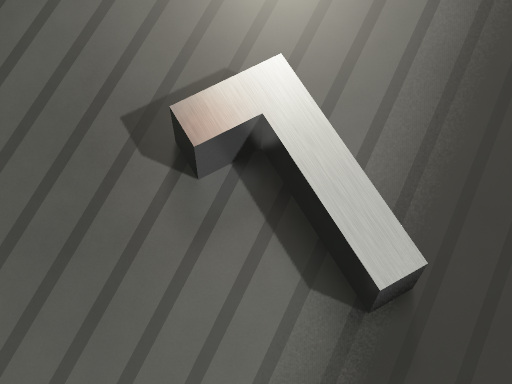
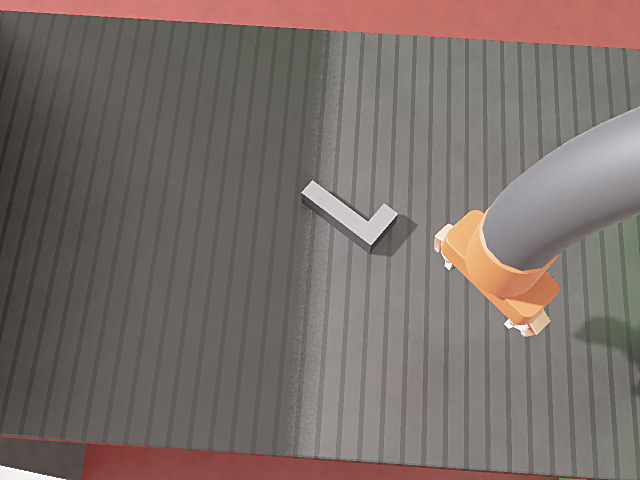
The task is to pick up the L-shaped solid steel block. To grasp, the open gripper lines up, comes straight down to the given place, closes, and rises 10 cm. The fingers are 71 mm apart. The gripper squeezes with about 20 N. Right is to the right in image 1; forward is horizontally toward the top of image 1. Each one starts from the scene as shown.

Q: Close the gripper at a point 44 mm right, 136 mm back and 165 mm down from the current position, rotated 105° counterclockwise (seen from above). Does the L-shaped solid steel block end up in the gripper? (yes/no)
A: no

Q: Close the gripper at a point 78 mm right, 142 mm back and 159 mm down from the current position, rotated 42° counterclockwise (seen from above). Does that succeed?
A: No.

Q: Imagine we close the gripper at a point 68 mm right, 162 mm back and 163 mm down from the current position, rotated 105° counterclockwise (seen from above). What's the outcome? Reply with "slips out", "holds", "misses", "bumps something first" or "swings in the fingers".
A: holds

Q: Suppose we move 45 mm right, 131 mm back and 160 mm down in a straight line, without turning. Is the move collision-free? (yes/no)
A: no

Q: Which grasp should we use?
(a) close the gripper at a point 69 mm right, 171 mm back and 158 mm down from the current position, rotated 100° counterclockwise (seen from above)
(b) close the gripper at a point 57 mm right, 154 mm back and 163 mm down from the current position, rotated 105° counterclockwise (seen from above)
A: (a)

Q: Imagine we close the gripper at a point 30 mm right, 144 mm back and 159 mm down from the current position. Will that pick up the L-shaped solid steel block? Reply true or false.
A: true

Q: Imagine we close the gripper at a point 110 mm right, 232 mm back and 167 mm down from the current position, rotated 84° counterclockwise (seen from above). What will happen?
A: It slips out of the fingers as they lift.

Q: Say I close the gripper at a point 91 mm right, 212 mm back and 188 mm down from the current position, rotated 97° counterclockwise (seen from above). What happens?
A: A finger hits the table on the way in.

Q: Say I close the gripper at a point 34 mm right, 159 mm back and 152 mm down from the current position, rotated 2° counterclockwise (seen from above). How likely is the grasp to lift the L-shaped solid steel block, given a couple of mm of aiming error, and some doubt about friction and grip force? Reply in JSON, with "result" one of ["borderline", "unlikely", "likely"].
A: {"result": "borderline"}
